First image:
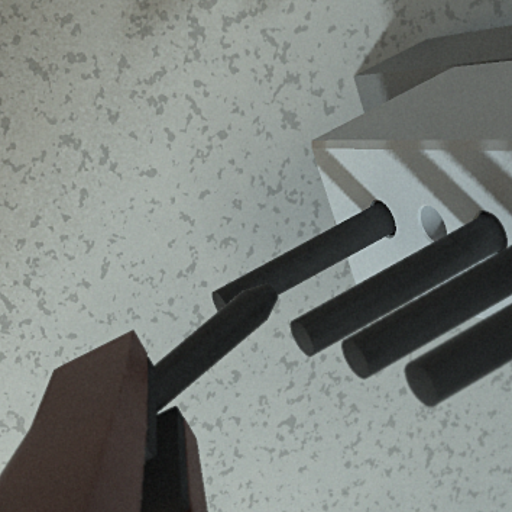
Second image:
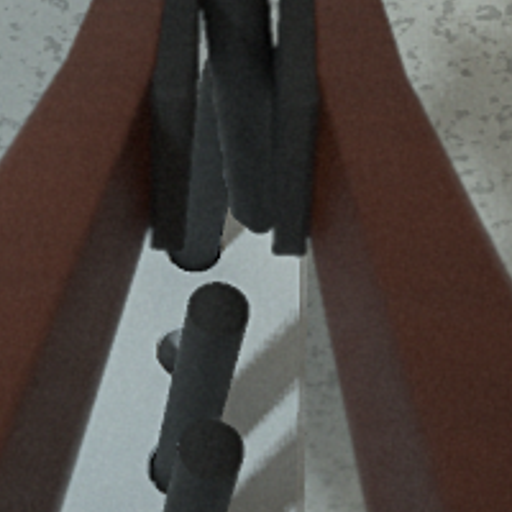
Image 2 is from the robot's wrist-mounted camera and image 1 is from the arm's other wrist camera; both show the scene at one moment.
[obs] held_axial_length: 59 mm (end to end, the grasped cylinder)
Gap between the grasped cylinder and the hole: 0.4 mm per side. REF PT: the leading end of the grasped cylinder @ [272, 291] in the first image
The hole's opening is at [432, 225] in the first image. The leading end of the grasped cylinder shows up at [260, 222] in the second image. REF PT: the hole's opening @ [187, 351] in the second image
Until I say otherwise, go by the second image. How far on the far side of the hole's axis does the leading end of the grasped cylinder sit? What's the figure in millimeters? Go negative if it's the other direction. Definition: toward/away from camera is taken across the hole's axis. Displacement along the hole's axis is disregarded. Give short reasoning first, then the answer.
The second image: tip at [260, 222], hole at [187, 351]
The first image: tip at [272, 291], hole at [432, 225]
Let g be the gap along the axis, d the offset away from the second image's camera, and s the offset to the right in the second image
s ≈ 4.0 mm
In the second image it looks 13.1 mm out along the axis: 0.5 g + 0.87 d - 0.02 s = 13.1
In the first image it looks 23.2 mm out along the axis: 0.86 g + 0.43 d - 0.25 s = 23.2
Solving: g = 28.9 mm, d = -1.4 mm
Answer: -1.4
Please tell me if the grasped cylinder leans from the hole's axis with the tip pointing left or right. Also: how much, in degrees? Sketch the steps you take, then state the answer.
Tip at [260, 222]
20 mm back along its center line: [245, 88]
If it were straight, that would be at [295, 90]
The difference has a component of 48.8 px left
At about 11.92 px/mm, that's 48.8 / 11.92 = 4.1 mm
Its tail end leans asin(4.1 / 20) = 12° that way, so its tip points right
Answer: right, 12°
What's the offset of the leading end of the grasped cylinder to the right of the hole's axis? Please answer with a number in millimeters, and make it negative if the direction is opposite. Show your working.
Tip at [260, 222], hole at [187, 351]
Gap along the axis ≈ 28.7 mm
Pushed straight in, it lands at [221, 370]
Its miss has a component of 37.6 px right
Scale that way ≈ 9.35 px/mm
Offset = 37.6 / 9.35 = 4.0 mm
Answer: 4.0
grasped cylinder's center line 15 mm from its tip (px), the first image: [193, 357]
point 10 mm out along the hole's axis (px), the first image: [378, 255]
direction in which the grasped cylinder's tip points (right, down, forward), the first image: [0.76, -0.64, 0.07]
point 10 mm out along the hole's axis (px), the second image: [198, 303]
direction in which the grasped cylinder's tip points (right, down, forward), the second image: [0.05, 0.62, 0.78]
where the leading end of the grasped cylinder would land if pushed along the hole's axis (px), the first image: [433, 203]
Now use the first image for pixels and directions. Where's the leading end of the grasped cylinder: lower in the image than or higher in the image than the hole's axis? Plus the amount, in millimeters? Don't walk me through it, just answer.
higher, 2.9 mm
